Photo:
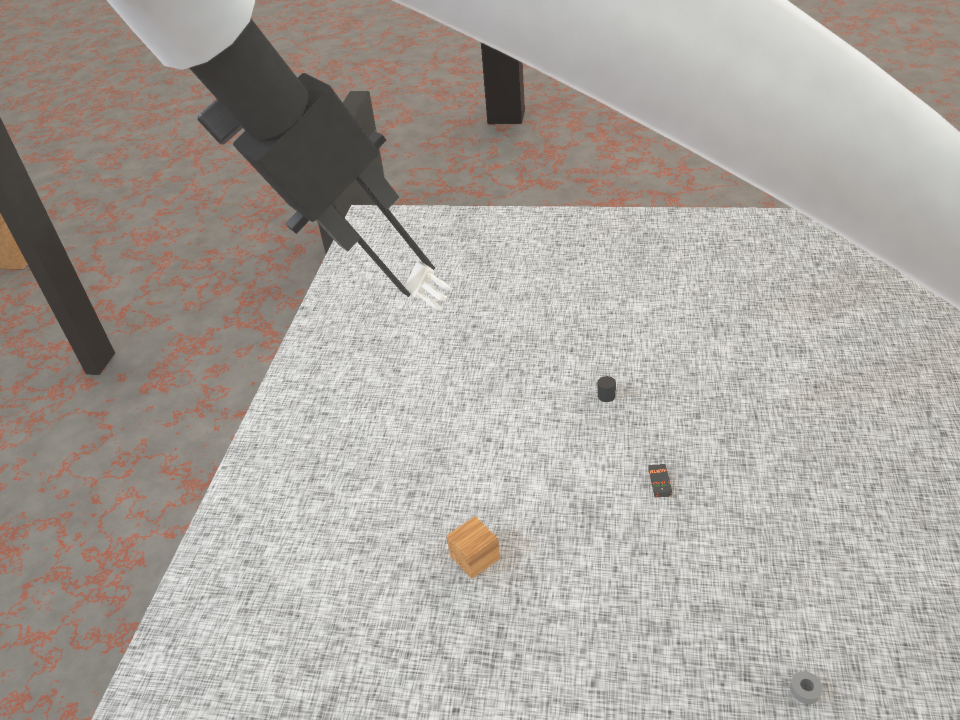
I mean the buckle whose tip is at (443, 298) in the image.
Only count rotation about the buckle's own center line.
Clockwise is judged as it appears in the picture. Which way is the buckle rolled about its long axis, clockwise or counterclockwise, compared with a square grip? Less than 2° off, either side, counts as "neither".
counterclockwise

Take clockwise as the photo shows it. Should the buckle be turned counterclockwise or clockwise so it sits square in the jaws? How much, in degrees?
25° clockwise

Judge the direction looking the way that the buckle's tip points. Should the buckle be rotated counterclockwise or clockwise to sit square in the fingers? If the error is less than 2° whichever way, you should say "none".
counterclockwise
